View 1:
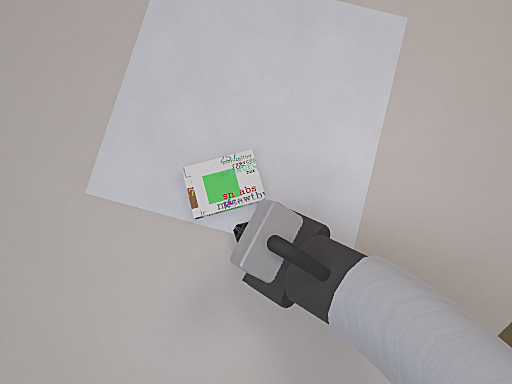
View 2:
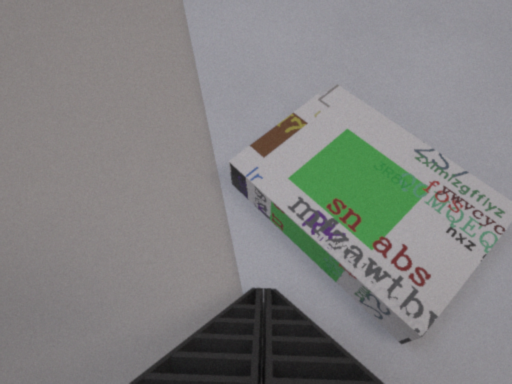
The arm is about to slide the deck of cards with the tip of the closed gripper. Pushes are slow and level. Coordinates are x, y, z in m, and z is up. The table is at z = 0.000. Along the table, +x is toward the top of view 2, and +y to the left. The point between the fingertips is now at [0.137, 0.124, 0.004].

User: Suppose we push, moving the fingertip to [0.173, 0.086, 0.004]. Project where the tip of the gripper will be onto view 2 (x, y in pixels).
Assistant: [361, 201]

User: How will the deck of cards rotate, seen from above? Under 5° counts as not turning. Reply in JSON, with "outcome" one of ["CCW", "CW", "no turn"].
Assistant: {"outcome": "no turn"}

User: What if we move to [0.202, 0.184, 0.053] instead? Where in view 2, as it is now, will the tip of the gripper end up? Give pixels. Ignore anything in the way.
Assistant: [64, 45]
